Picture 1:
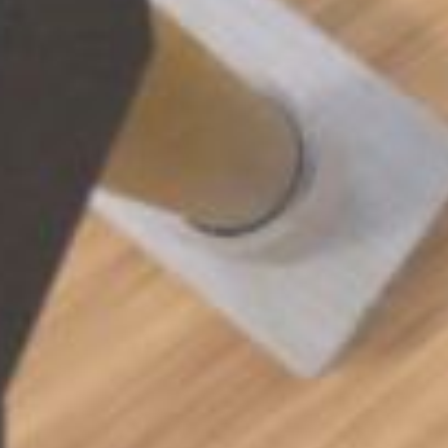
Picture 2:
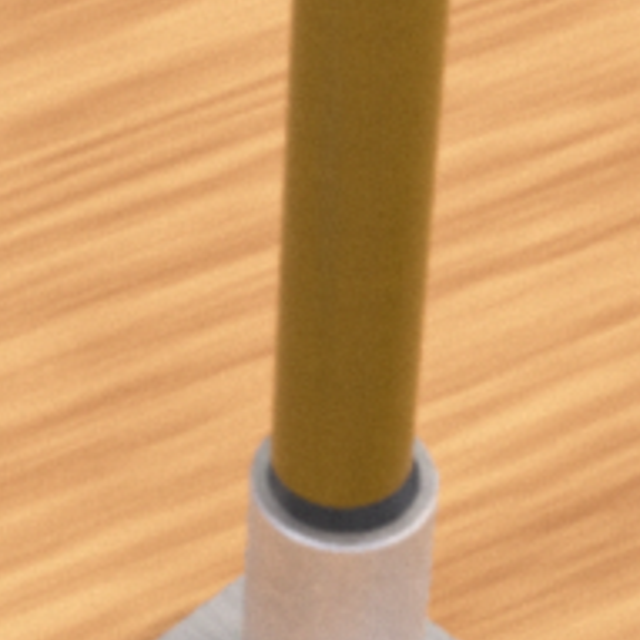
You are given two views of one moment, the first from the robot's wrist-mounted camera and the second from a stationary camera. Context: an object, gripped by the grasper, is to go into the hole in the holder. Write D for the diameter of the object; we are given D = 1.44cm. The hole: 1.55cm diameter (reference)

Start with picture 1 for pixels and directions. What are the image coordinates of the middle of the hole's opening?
(232, 161)

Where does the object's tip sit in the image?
(231, 158)

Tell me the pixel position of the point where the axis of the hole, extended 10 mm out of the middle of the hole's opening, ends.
(217, 152)

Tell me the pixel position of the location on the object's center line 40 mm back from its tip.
(159, 118)

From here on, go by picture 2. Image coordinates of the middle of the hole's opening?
(344, 475)

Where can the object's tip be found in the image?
(341, 452)

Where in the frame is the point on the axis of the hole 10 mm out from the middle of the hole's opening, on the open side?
(348, 408)

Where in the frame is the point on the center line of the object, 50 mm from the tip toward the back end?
(365, 83)

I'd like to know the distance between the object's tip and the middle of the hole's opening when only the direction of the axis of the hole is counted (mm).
3.4 mm

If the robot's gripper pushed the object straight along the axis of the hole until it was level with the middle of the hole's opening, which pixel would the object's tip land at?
(339, 475)

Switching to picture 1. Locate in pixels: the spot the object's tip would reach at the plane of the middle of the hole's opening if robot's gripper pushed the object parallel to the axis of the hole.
(236, 161)

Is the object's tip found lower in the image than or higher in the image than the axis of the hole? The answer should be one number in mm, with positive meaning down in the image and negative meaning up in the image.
0.0

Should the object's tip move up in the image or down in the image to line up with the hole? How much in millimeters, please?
0.0 mm

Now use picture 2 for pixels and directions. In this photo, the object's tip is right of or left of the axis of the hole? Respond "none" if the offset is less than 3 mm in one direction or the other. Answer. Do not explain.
none
